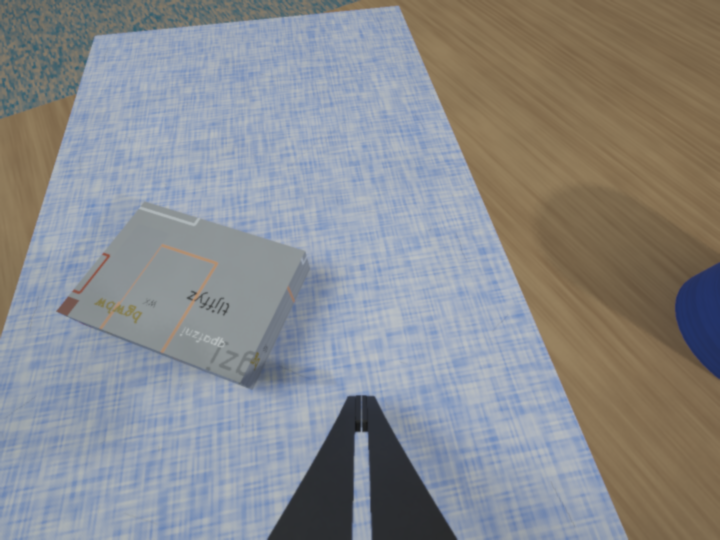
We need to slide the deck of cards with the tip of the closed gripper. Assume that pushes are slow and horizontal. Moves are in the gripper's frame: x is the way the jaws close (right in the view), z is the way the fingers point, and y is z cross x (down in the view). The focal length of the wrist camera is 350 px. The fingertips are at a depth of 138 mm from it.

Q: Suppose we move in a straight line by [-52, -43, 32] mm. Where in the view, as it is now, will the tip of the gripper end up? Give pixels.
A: [249, 277]

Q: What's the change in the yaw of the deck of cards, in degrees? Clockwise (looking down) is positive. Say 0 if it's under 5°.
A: -13

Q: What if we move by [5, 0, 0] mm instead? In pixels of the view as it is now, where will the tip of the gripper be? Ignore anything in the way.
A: [372, 399]

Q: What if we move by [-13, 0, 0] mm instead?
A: [327, 399]
